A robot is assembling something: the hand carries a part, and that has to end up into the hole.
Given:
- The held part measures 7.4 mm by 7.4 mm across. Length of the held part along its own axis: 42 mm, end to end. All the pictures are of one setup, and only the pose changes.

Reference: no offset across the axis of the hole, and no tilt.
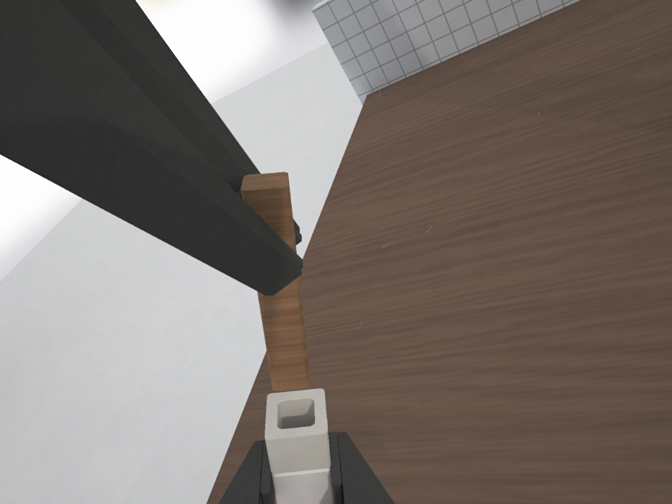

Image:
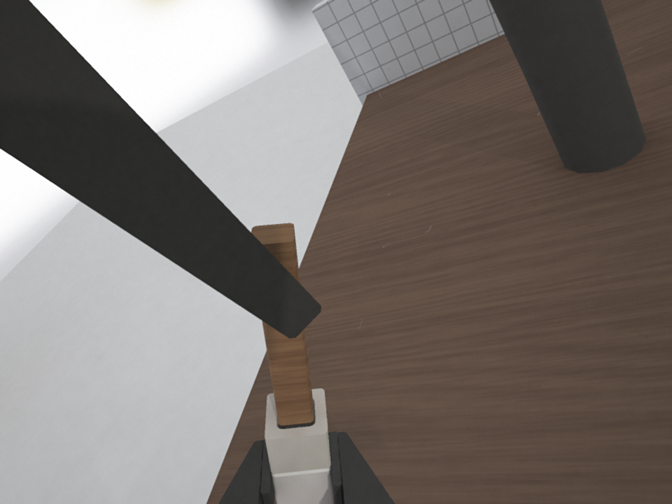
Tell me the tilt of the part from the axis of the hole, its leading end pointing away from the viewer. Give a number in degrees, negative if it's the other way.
0.1

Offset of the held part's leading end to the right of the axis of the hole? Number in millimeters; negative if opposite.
0.0

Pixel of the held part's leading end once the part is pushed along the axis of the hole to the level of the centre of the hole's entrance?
(296, 412)

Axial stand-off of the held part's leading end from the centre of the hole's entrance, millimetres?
0.7 mm

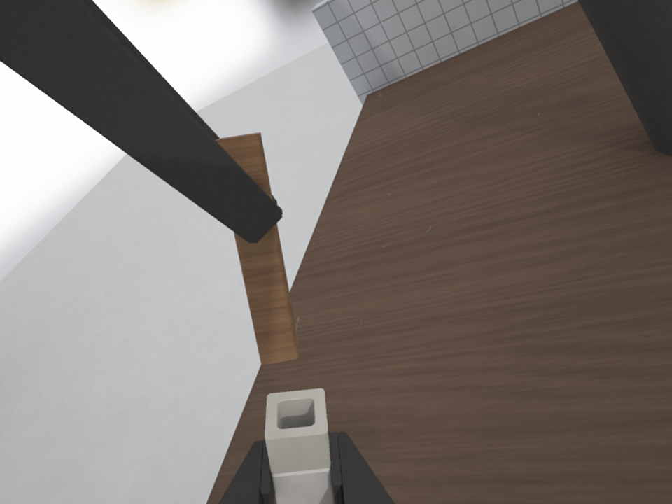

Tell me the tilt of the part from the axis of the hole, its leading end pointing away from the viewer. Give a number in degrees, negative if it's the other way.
-12.3

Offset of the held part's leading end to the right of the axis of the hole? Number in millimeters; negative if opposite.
-1.5

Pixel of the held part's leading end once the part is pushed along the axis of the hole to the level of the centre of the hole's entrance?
(288, 413)

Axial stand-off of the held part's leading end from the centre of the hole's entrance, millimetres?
16.5 mm

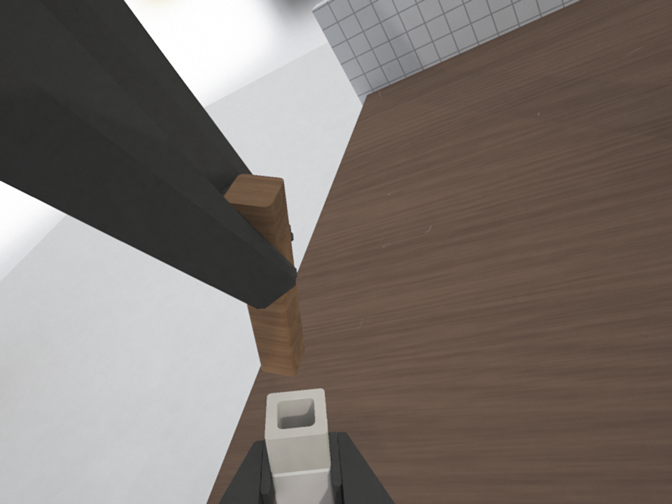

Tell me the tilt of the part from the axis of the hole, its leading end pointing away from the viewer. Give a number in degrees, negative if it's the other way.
13.9

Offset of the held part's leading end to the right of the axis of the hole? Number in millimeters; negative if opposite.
-1.1

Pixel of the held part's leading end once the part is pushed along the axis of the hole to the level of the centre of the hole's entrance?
(289, 405)

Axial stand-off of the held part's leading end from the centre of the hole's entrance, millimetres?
13.0 mm

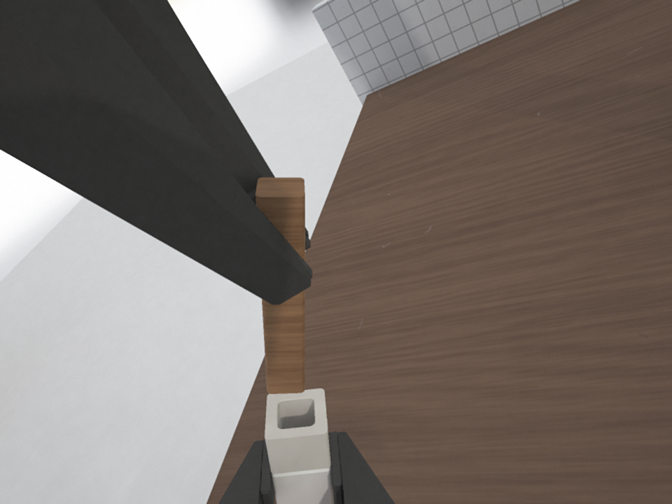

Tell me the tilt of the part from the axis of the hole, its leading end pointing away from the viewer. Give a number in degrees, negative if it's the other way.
4.0

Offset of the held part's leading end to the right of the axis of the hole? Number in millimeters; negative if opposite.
-1.1

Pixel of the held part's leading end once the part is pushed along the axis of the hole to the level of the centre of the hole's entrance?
(291, 416)

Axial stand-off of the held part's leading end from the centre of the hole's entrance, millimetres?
10.5 mm

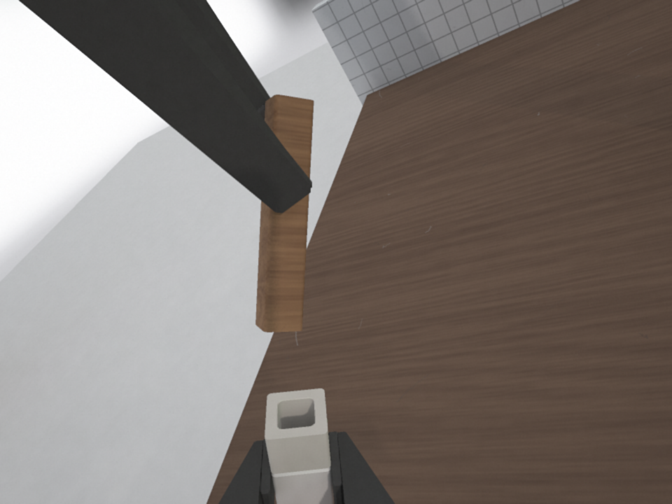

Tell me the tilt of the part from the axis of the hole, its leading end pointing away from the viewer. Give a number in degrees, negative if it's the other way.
-23.8

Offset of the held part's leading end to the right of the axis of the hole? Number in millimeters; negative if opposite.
-1.2

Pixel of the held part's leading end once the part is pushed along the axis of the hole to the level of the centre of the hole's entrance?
(290, 415)

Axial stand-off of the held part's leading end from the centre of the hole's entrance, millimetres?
23.3 mm

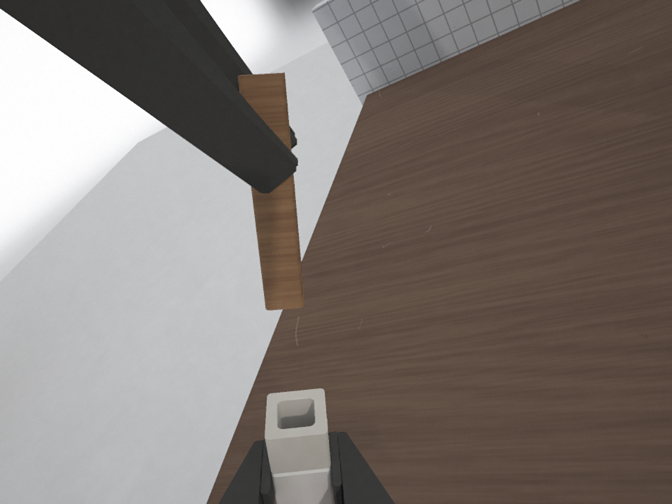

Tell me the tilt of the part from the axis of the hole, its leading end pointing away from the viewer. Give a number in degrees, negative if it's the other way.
-7.2

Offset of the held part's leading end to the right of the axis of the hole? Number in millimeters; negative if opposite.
0.8

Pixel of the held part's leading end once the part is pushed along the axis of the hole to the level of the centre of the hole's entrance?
(297, 395)

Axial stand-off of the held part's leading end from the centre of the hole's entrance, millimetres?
25.4 mm

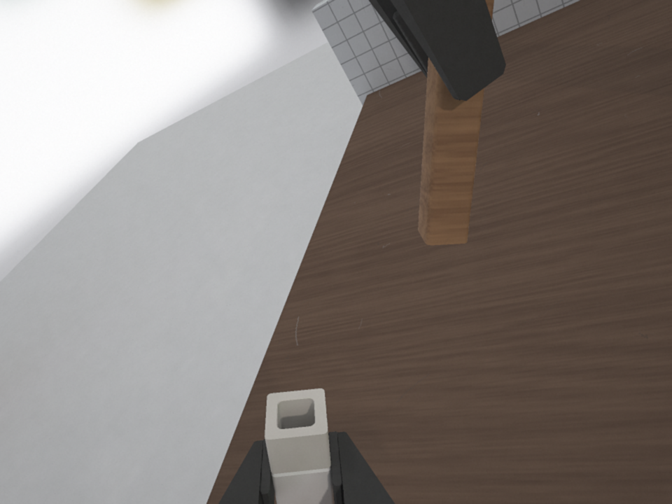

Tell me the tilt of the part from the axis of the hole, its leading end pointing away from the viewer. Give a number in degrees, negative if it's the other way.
-1.9

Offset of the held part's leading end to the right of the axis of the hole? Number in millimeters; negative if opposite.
29.6

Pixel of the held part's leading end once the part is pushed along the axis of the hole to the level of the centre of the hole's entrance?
(433, 394)

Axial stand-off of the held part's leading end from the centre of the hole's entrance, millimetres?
38.7 mm
